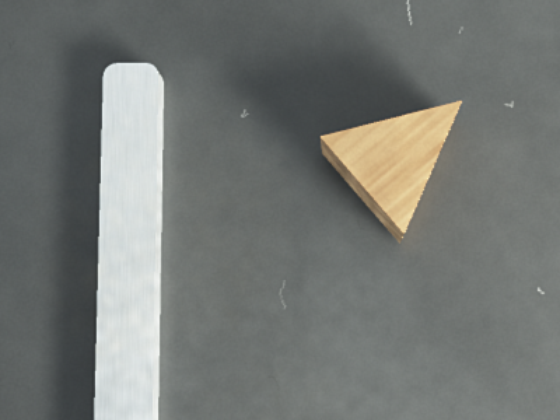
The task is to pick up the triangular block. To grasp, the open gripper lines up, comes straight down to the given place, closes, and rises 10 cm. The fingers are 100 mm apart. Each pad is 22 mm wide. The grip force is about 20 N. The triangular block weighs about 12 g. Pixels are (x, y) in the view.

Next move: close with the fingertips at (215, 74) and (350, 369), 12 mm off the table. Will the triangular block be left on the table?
Yes.
